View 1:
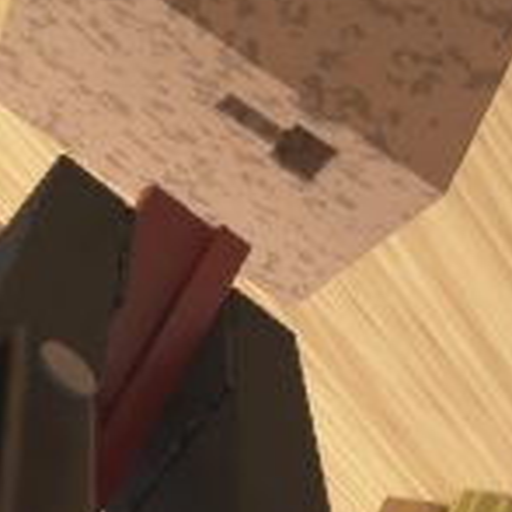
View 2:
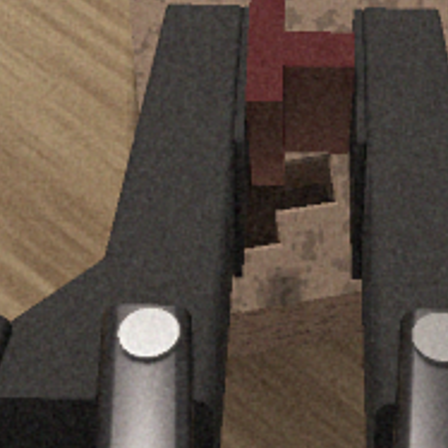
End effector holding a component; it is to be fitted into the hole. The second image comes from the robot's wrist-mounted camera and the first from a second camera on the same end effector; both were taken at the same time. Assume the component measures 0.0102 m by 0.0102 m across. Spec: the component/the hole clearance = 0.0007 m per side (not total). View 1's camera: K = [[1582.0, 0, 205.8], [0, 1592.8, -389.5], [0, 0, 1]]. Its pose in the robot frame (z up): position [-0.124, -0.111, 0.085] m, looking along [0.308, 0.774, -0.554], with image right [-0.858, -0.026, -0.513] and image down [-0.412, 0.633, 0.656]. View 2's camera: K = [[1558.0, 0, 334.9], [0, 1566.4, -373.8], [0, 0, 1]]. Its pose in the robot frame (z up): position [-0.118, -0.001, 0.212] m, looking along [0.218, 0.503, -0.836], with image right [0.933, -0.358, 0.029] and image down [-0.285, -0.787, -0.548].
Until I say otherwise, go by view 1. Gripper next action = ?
Tilt the component's back end 3° toward the camera, pivoting on its tip. Turn it 10° counterclockwise, as seen from its back end. Shift the component 2.6 mm right and 2.2 mm toward the camera. Then slide it straight in.
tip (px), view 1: (192, 217)
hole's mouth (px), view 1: (273, 134)
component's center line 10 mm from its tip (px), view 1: (136, 312)
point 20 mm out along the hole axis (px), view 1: (165, 320)
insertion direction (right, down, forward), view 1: [0.51, -0.66, 0.55]
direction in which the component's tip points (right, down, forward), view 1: [0.52, -0.68, 0.51]
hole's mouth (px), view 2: (281, 187)
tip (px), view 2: (301, 137)
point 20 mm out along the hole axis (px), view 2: (281, 138)
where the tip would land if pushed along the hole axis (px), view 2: (300, 162)
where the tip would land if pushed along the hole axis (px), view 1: (246, 126)
